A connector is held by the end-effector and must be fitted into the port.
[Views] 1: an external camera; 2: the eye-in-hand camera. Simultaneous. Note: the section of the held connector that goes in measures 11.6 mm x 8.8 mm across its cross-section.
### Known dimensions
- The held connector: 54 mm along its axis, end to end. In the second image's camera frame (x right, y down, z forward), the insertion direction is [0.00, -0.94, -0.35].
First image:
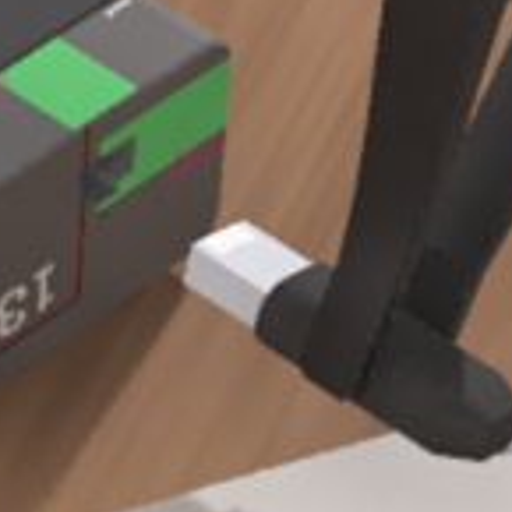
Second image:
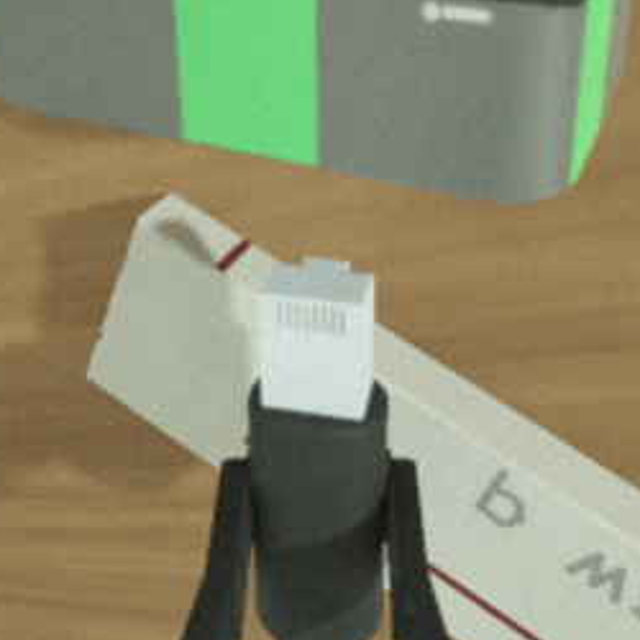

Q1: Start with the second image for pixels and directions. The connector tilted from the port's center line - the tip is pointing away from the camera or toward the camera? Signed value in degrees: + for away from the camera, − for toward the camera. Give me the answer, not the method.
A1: 0
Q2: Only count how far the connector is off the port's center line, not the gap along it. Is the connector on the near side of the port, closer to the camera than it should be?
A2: No
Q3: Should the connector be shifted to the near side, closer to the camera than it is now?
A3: Yes
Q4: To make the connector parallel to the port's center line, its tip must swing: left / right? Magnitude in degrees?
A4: 0°
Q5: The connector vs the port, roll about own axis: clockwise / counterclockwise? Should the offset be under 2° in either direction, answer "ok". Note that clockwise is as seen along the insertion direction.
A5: Clockwise
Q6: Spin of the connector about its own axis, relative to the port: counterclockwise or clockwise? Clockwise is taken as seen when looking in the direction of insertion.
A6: Clockwise
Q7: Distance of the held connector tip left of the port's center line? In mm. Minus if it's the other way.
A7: -1.0
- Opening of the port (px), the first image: (107, 170)
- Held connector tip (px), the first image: (212, 251)
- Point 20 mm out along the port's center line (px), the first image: (207, 234)
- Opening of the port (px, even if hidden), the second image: (306, 114)
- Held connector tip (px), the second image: (317, 284)
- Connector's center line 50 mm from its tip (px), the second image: (319, 615)
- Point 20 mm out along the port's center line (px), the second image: (308, 285)
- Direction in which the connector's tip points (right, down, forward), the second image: [0.00, -0.94, -0.35]
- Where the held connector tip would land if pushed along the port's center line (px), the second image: (316, 106)
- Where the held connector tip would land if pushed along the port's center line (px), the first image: (106, 182)
